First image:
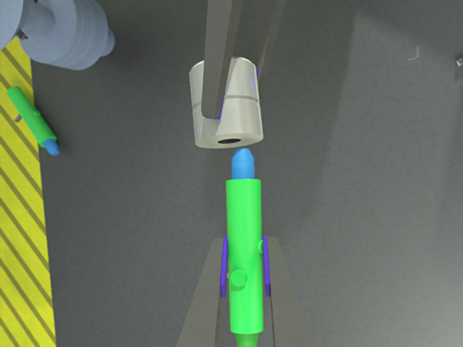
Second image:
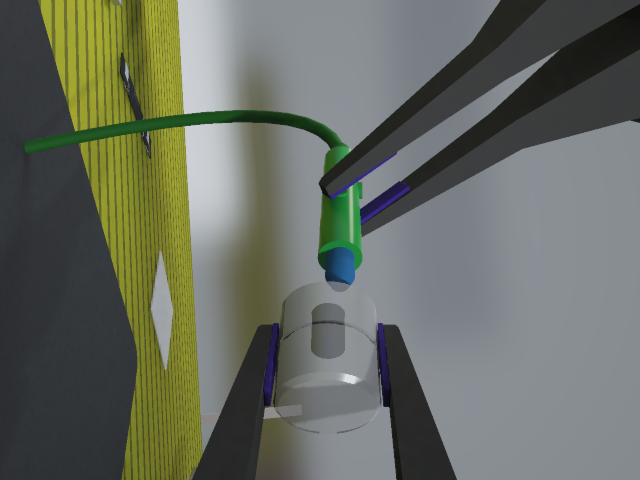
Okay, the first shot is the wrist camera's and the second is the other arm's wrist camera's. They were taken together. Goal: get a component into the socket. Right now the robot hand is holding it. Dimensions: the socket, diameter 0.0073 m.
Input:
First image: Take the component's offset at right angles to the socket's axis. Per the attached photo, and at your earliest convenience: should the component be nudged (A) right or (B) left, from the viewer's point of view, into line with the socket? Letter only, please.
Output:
B
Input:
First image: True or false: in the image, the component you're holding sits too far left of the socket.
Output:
False
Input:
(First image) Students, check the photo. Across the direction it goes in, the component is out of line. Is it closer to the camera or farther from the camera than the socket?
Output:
Closer
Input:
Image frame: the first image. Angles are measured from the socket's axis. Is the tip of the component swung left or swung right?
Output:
It's swung right.
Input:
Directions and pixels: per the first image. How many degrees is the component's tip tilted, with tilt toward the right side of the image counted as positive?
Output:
4°
